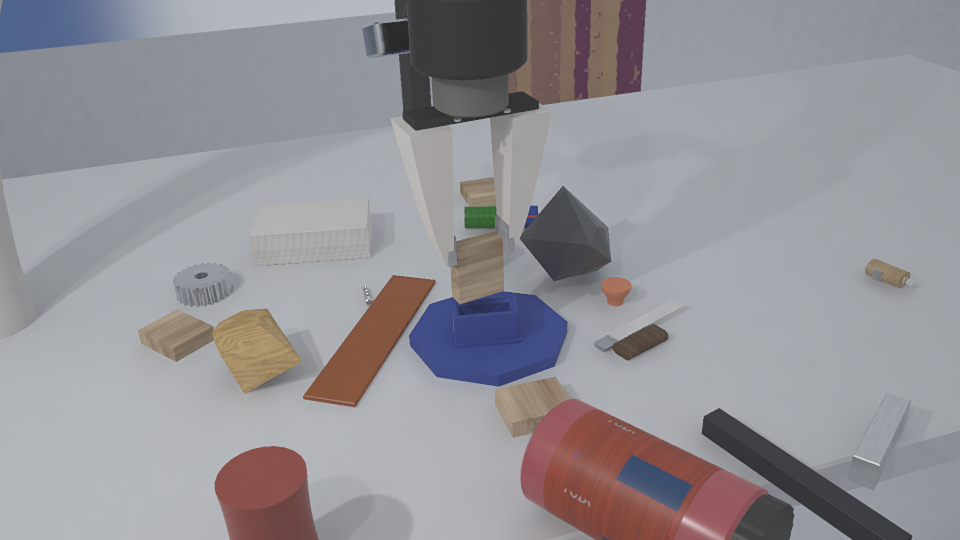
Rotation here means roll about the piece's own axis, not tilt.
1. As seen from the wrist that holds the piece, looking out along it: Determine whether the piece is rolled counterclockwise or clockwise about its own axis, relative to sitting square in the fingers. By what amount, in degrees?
Counterclockwise, 5°
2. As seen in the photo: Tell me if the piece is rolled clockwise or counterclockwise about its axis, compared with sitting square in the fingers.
Counterclockwise
